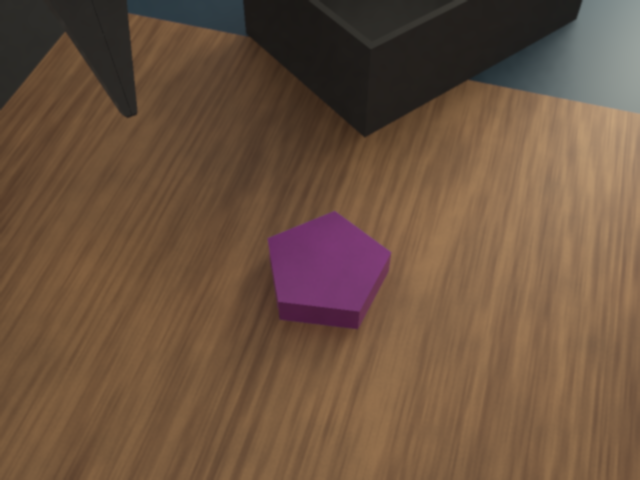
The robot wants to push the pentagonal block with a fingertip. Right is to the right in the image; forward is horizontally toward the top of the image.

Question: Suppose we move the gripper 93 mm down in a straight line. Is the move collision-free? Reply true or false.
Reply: false
